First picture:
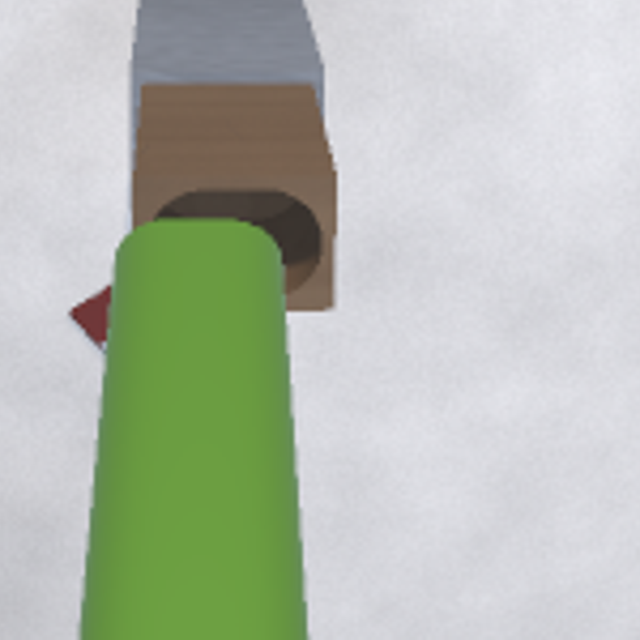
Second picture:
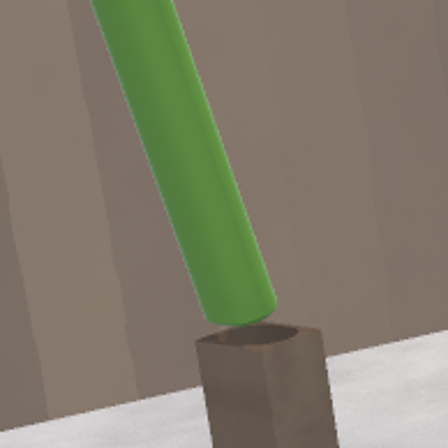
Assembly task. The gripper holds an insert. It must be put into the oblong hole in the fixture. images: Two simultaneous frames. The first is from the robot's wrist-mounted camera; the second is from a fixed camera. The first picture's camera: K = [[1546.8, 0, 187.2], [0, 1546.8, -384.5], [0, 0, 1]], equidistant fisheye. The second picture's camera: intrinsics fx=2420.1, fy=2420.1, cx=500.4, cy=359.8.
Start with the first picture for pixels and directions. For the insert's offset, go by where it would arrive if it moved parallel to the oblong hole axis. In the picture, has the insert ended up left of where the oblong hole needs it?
Yes
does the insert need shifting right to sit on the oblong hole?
yes
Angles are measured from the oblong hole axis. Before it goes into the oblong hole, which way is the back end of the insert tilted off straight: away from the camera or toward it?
The back end is tilted 12° away from the camera.
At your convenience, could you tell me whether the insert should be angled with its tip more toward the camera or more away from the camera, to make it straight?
Away
